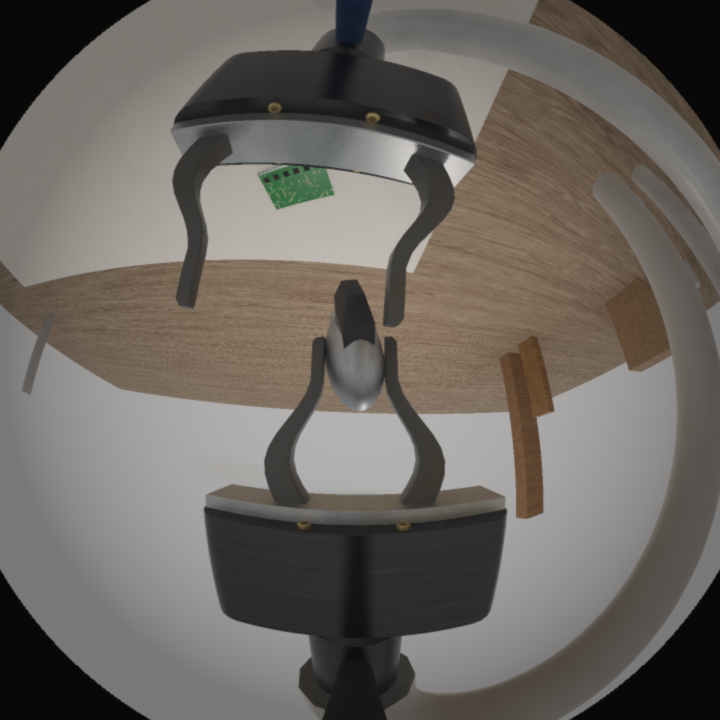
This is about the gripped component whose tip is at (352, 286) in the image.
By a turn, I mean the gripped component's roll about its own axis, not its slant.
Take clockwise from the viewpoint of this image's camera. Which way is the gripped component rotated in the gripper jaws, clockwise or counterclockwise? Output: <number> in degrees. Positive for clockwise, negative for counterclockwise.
-12
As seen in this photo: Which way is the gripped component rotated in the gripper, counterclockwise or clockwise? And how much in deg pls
counterclockwise, 12 degrees
